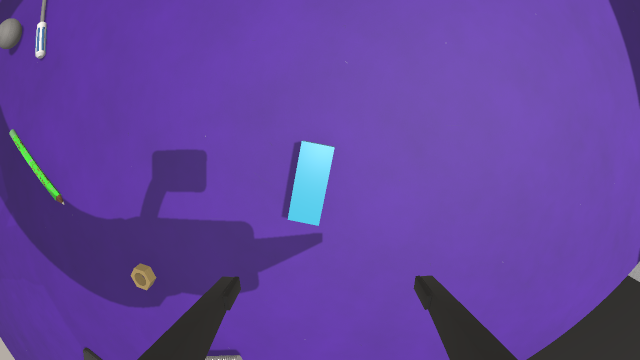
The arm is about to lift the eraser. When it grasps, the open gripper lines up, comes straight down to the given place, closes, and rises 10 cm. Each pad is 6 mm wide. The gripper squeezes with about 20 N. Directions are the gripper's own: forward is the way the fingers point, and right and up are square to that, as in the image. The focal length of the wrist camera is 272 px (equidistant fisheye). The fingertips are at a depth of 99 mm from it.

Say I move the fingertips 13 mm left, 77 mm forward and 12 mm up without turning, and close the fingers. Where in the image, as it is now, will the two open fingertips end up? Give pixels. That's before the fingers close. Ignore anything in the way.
(255, 204) and (361, 204)

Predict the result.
It's held firmly, and lifts cleanly.

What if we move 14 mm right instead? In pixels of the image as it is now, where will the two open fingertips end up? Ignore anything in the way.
(274, 284) and (446, 278)

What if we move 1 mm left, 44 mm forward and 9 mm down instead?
(263, 256) and (388, 256)

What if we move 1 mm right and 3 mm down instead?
(244, 289) and (416, 288)

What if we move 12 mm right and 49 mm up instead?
(260, 157) and (455, 156)

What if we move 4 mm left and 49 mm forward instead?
(258, 237) and (381, 237)

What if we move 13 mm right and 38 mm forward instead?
(286, 246) and (417, 243)

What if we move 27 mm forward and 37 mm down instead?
(263, 313) and (391, 313)

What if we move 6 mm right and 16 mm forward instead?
(263, 264) and (416, 262)
